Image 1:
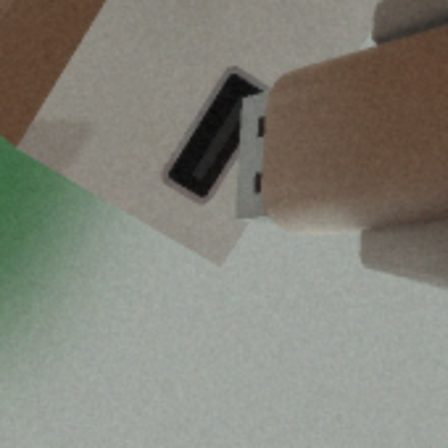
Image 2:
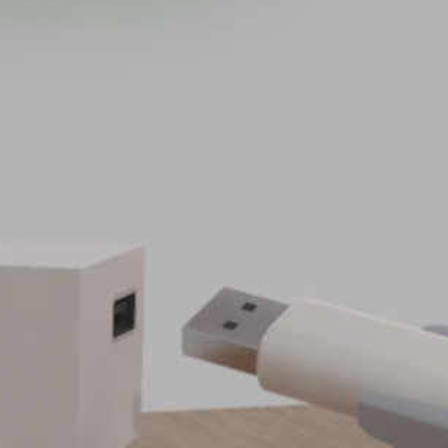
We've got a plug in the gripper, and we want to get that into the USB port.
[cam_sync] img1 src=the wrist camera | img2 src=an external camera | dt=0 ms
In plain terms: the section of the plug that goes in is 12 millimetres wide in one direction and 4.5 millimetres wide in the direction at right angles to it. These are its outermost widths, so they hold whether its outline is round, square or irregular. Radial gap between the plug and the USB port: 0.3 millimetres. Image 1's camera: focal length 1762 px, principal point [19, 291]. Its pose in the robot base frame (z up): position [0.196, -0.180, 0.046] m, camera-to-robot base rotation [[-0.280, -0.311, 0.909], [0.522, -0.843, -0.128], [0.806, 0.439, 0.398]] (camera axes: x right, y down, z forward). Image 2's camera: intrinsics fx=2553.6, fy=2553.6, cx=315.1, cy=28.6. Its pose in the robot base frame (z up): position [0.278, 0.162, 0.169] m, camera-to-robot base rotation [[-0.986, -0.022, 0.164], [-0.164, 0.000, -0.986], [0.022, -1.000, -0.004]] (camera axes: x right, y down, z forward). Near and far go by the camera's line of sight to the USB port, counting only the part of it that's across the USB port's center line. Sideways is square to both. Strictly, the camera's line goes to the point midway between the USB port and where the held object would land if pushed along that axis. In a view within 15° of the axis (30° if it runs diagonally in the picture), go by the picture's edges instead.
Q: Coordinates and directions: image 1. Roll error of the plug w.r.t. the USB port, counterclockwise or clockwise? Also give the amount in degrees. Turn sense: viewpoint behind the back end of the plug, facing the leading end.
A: 24° counterclockwise

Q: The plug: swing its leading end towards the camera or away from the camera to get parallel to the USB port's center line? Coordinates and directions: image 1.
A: Towards

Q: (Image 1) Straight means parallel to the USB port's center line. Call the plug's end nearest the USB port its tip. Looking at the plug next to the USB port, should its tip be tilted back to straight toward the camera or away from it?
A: Its tip should be tilted back toward the camera.
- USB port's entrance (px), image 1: [217, 135]
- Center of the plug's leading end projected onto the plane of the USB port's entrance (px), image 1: [216, 134]
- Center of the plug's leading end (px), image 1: [259, 160]
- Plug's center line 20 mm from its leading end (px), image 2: [334, 357]

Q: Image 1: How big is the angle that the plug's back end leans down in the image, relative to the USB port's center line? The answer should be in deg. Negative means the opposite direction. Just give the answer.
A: -14

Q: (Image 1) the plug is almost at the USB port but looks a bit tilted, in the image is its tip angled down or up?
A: its tip is angled down.
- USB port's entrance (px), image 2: [124, 315]
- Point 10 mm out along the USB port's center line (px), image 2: [195, 318]
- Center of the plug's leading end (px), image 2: [202, 319]
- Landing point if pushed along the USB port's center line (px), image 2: [124, 316]
